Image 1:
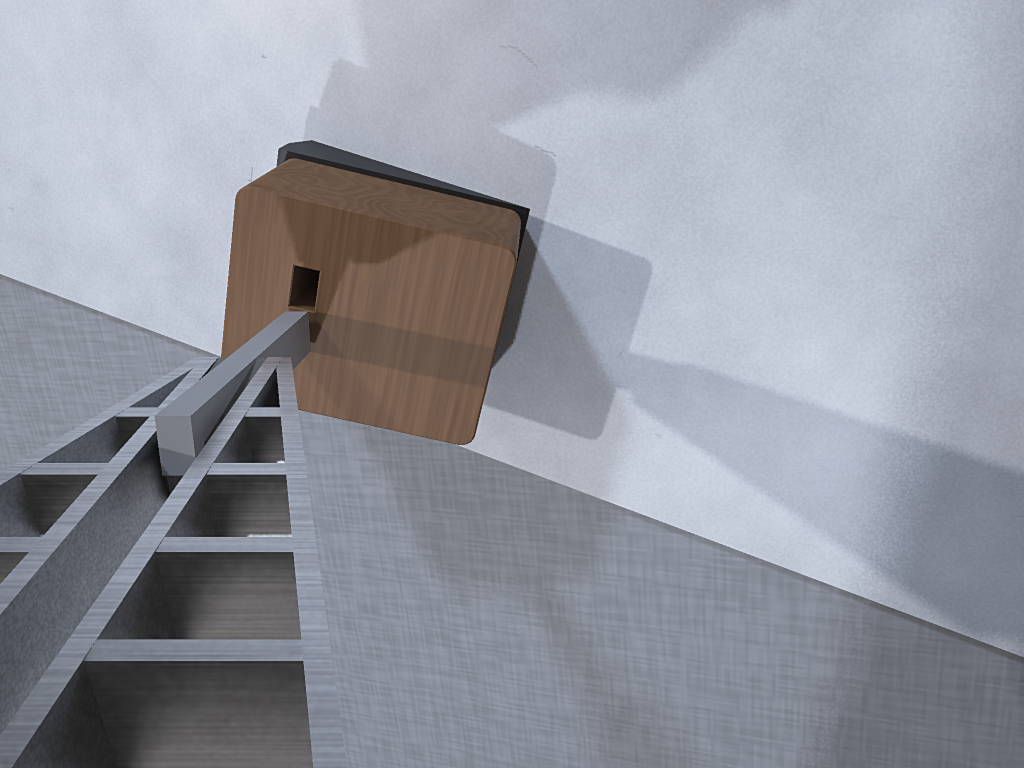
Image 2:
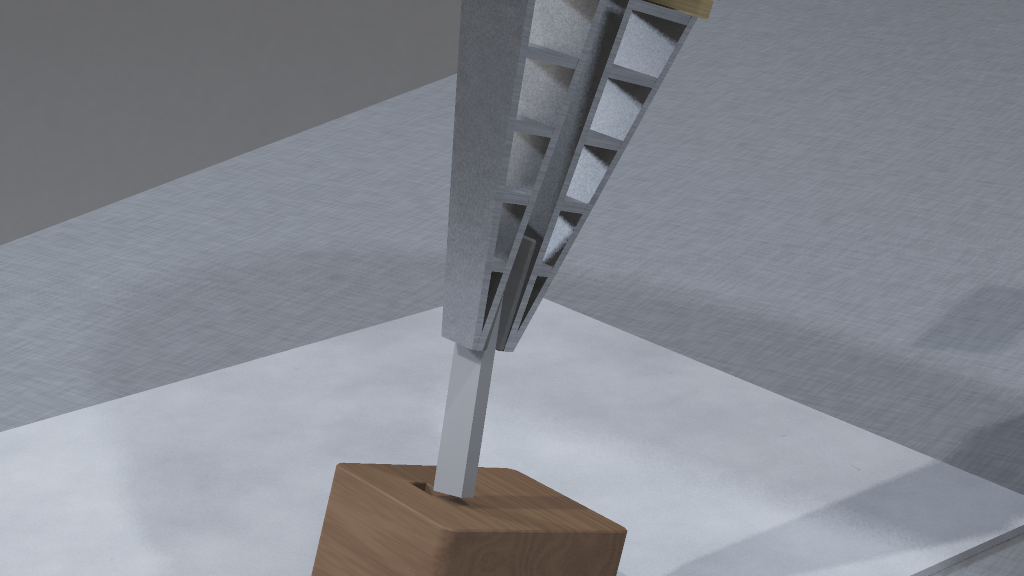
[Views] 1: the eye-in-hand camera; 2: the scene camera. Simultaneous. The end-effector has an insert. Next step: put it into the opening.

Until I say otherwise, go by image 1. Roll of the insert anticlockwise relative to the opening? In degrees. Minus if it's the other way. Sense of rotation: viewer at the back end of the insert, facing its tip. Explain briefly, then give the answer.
Across its tip, its midline runs from (296, 311) to (299, 350)
Matched to the opening, that would run from (301, 311) to (295, 350)
So it's rolled about 13° anticlockwise
Answer: 13

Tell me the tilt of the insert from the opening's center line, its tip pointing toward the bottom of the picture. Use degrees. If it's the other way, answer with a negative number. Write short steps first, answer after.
Tip at (298, 331)
50 mm back along its center line: (233, 392)
If it were straight, that would be at (227, 424)
The difference has a component of 32.0 px toward the top of the picture
At about 4.81 px/mm, that's 32.0 / 4.81 = 6.7 mm
Its back end leans asin(6.7 / 50) = 8° that way, so its tip points toward the bottom of the picture
Answer: 8

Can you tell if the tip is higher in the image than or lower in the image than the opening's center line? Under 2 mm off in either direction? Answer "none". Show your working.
Tip at (298, 331), opening at (304, 289)
Gap along the axis ≈ 2.1 mm
Pushed straight in, it lands at (300, 328)
Its miss has a component of 39.3 px toward the bottom of the picture
Scale that way ≈ 3.9 px/mm
Offset = 39.3 / 3.9 = 10.1 mm
Answer: Lower
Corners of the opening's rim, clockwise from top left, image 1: (294, 265), (319, 271), (314, 311), (289, 306)
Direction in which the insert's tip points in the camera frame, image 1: [0.00, -0.29, 0.96]
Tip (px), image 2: (453, 493)
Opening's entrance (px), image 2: (428, 488)
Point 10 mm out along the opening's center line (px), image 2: (436, 454)
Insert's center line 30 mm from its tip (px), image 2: (469, 385)
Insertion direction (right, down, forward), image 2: [-0.23, 0.96, 0.15]
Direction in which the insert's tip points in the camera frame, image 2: [-0.15, 0.99, 0.04]
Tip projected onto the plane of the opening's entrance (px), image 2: (451, 501)
